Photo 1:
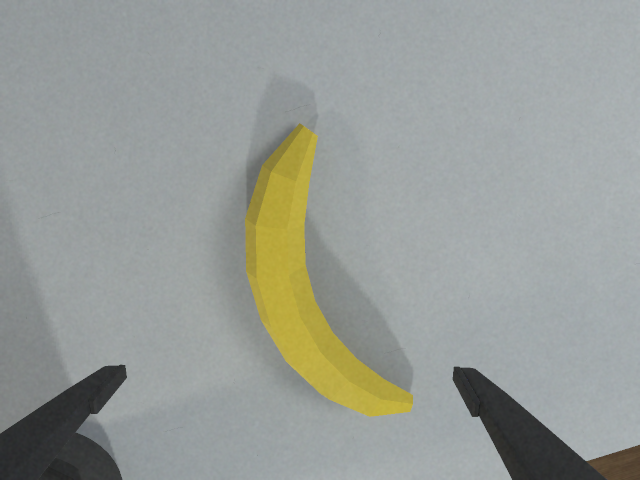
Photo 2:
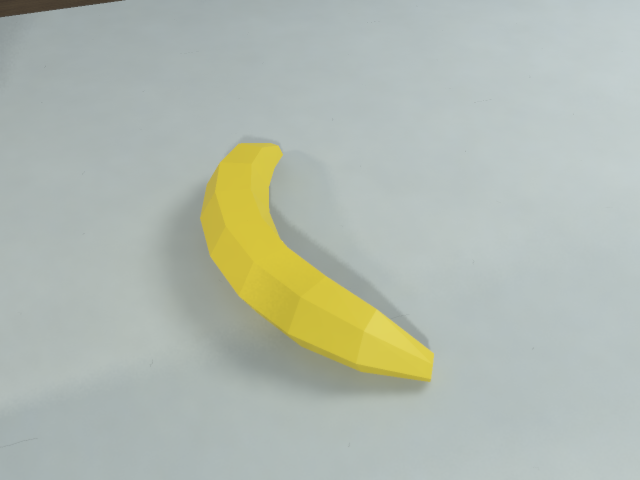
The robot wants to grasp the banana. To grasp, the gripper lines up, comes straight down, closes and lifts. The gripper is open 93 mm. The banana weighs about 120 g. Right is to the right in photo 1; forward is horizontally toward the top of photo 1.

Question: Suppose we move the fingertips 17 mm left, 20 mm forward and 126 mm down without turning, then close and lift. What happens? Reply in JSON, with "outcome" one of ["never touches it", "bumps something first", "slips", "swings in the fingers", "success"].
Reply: {"outcome": "success"}

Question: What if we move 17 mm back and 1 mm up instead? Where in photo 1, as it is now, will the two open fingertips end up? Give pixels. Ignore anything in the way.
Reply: (132, 421) and (448, 423)

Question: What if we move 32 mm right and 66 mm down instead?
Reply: (269, 287) and (480, 288)

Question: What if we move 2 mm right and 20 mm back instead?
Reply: (141, 429) and (453, 431)

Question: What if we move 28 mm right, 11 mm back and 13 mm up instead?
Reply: (214, 436) and (574, 439)
